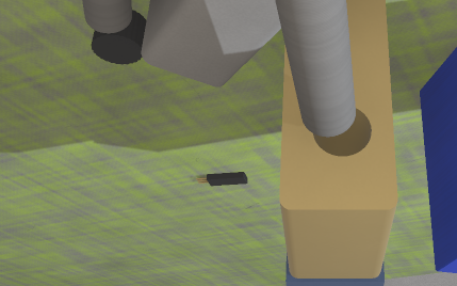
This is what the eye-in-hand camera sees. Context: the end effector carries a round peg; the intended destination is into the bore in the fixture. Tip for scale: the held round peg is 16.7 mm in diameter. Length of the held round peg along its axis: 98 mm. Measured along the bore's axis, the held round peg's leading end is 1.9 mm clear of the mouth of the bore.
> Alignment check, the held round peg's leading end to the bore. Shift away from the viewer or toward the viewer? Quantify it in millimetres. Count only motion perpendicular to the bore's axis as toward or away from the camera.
Toward, 3.9 mm

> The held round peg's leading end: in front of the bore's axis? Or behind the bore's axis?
Behind

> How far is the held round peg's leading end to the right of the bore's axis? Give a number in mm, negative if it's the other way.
-4.2

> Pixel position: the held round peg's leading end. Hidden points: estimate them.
(328, 115)

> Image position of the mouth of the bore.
(342, 130)

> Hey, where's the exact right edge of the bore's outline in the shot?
(371, 131)

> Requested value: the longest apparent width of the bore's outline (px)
59 px

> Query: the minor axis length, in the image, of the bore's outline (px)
51 px

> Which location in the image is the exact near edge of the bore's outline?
(341, 156)

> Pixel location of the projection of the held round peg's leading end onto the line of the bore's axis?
(342, 127)

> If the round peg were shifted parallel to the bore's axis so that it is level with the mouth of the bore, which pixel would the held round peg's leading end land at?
(328, 118)

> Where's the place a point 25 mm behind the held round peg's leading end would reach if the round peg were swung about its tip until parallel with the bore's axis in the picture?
(329, 69)
